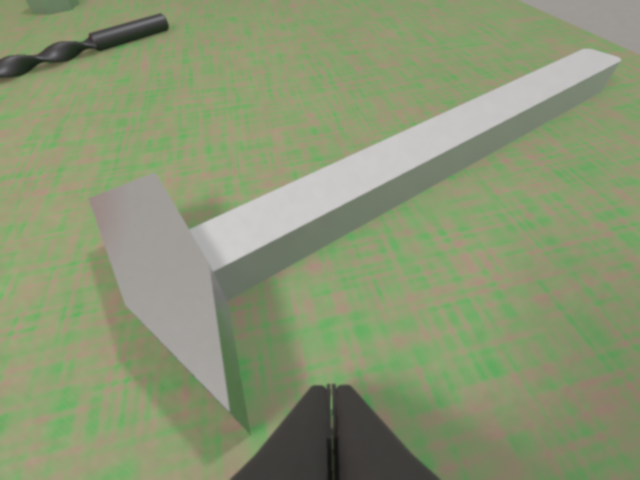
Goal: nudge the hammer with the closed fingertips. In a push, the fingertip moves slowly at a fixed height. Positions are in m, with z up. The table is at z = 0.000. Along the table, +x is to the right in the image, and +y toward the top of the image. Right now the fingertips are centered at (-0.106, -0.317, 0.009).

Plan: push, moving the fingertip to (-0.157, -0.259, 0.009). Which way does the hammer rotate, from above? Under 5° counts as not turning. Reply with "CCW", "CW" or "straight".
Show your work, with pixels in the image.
The push goes from (331, 411) to (185, 235).
In the image, it goes mostly up.
The center of mass is at (226, 244).
The push's line passes left of the center of mass.
Pushing up, left of the center of mass, turns it clockwise.
Answer: CW
